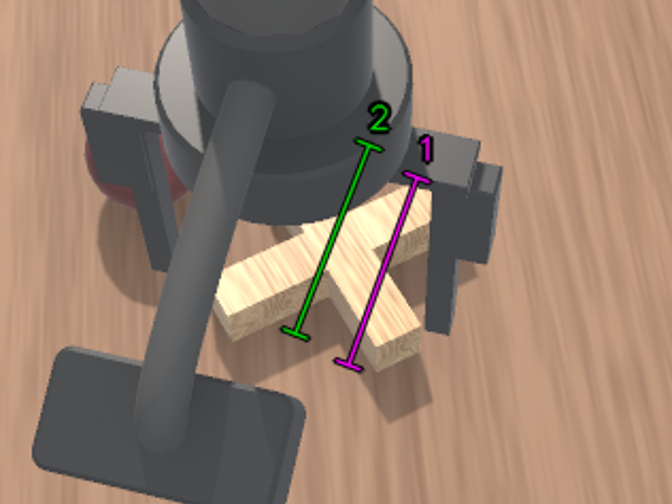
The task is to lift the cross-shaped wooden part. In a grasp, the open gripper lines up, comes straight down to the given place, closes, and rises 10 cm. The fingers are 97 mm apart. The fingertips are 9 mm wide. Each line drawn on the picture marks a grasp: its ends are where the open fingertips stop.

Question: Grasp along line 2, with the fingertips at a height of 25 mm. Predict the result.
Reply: The fingers miss it, and close on air.
